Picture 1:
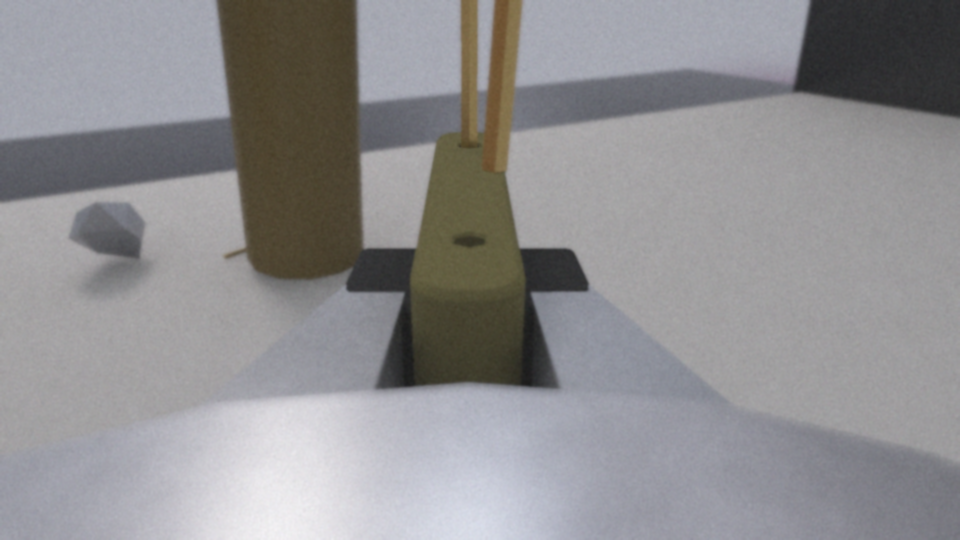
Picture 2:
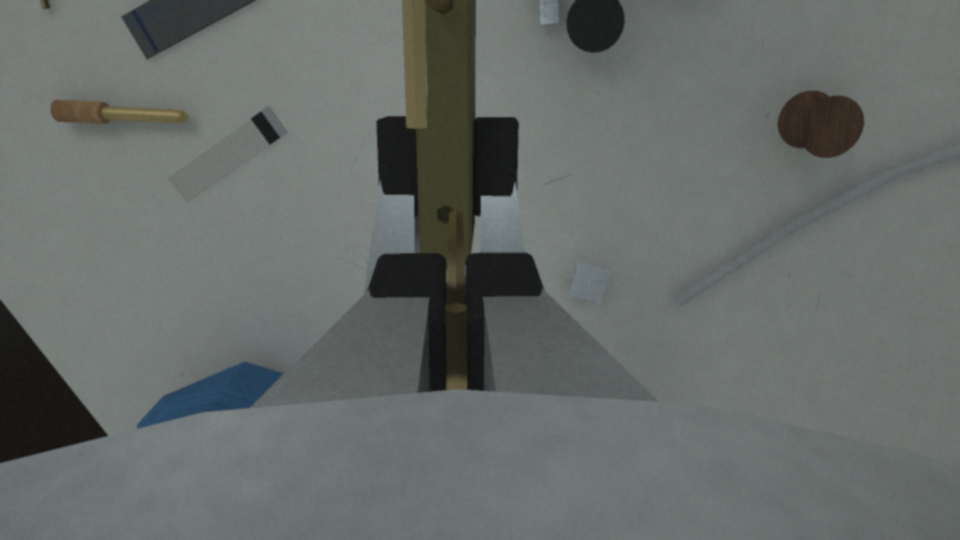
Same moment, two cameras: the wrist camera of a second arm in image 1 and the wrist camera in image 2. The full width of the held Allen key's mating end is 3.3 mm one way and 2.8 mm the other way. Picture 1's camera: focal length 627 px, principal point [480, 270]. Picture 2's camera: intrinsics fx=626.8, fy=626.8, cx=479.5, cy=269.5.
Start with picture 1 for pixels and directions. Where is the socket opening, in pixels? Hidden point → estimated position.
[469, 239]
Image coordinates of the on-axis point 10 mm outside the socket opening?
[470, 154]
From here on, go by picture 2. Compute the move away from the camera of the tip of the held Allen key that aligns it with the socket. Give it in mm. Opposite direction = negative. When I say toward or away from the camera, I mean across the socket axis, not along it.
2.5
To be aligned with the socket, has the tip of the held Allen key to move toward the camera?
no
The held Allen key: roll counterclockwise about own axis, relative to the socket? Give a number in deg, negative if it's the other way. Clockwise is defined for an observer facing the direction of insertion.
0
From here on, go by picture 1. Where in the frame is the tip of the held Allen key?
[494, 170]
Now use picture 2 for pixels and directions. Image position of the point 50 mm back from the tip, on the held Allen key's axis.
[456, 318]
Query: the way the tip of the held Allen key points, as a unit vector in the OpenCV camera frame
[-0.04, -0.35, 0.93]
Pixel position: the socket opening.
[445, 215]
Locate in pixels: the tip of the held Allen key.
[455, 216]
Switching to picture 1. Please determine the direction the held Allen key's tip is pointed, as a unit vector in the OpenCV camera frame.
[-0.07, 0.90, 0.42]
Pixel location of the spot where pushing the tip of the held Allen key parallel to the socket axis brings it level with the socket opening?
[492, 233]
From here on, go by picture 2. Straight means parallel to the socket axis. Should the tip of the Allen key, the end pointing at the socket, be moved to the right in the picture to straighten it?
Yes
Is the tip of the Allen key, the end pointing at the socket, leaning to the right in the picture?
No
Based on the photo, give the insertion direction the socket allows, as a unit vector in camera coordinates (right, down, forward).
[0.03, -0.36, 0.93]
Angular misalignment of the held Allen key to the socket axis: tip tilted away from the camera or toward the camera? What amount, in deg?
away, 1°
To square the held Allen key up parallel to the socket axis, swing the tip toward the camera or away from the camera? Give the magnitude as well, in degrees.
toward, 1°
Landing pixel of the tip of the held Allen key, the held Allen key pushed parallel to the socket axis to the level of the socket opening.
[457, 206]
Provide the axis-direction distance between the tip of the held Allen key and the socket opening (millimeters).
7.7 mm
